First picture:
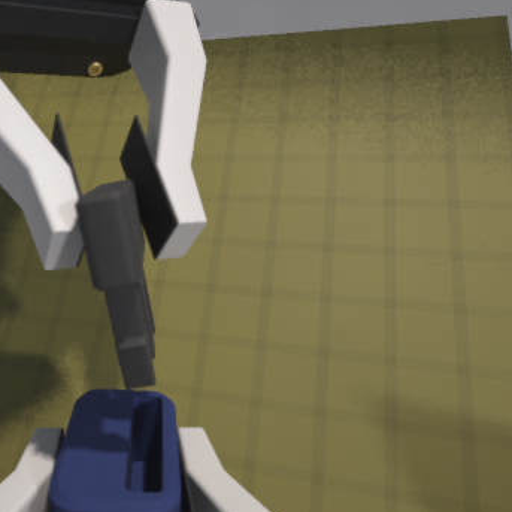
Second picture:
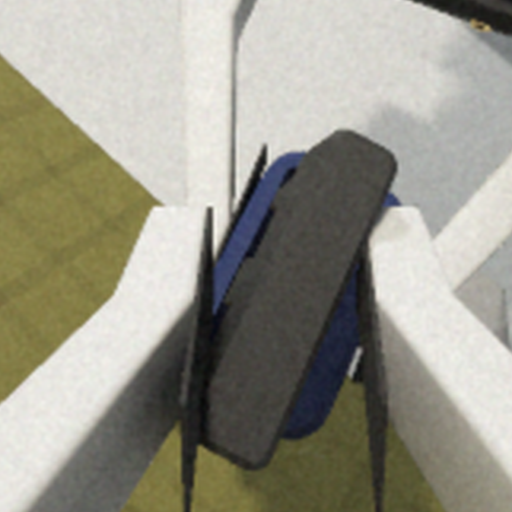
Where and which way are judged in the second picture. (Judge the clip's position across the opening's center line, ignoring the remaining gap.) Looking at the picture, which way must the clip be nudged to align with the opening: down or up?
Up

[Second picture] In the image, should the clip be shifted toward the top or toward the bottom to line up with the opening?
Toward the top

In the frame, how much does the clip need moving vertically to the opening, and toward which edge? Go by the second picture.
6 mm, toward the top edge

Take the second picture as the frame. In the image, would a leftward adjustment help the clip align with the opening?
No

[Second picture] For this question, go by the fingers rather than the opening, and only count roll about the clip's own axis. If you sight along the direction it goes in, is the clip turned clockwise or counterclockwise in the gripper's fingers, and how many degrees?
Clockwise, 26 degrees

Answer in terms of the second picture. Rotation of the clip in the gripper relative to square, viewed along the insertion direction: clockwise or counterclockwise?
Clockwise

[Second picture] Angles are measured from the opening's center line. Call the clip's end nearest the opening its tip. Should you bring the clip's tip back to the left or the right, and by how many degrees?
The right, 10°

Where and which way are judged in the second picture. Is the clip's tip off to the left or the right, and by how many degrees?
The left, 10°

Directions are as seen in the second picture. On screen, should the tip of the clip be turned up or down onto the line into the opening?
down

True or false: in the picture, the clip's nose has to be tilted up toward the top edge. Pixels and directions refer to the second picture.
False

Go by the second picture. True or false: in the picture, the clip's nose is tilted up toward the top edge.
True
